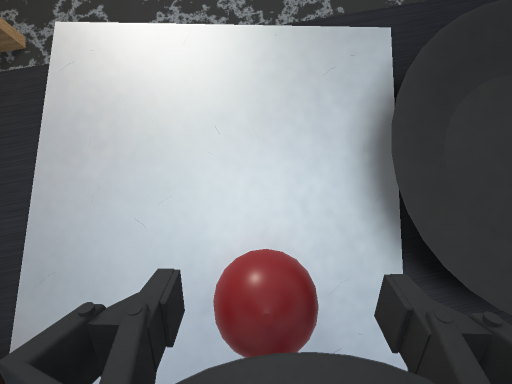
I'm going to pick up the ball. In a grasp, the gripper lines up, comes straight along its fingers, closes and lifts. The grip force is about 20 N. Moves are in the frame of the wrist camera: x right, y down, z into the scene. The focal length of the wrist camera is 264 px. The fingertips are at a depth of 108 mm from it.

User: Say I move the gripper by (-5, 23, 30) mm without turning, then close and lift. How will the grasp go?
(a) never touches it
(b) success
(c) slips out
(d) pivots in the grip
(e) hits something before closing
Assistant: c

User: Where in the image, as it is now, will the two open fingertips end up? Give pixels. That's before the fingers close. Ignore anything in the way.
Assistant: (189, 312) and (342, 316)

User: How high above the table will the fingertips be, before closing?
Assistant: 57 mm
